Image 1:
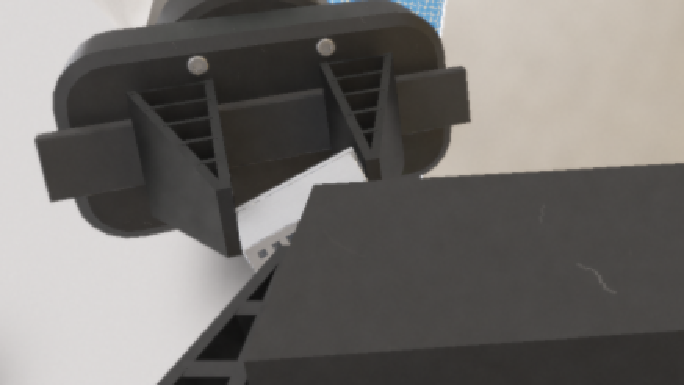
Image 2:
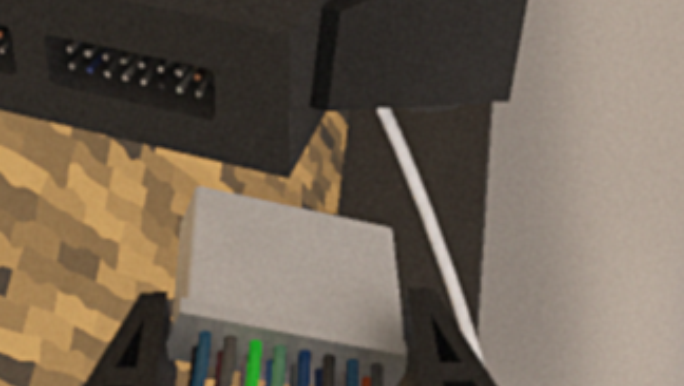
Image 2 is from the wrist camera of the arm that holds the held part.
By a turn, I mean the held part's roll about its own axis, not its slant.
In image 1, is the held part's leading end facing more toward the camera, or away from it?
Toward
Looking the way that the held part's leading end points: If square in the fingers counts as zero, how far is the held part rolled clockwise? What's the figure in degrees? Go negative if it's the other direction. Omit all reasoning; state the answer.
19
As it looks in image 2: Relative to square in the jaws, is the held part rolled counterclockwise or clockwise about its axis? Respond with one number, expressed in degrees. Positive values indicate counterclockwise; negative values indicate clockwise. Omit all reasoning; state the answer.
-19
